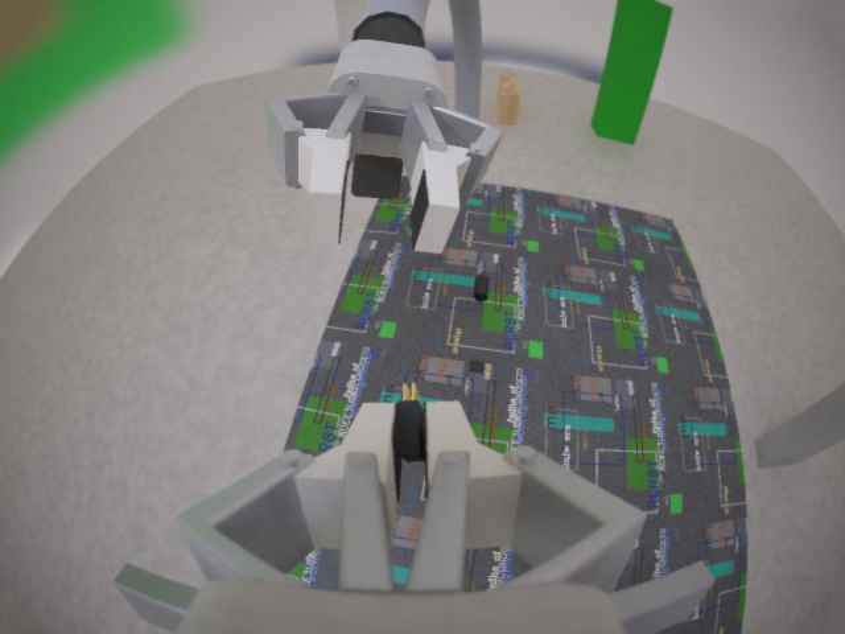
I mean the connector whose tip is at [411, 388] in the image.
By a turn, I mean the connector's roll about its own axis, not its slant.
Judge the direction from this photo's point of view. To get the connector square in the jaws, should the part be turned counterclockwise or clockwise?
Clockwise
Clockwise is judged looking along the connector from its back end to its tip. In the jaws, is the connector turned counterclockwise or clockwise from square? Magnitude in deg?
9° counterclockwise
